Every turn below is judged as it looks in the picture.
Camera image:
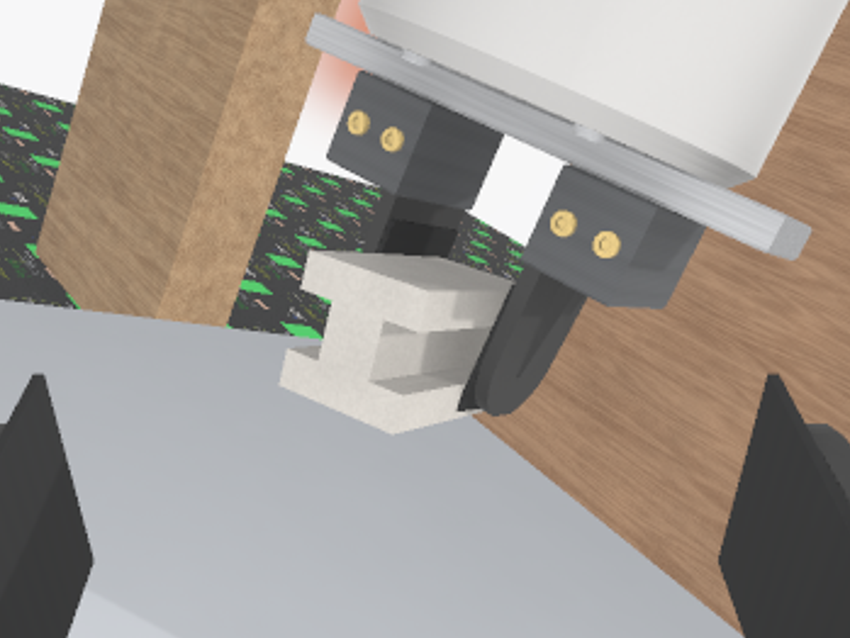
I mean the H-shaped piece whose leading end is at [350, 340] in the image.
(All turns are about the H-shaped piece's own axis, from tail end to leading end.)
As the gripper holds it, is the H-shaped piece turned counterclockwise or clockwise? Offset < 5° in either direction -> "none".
counterclockwise
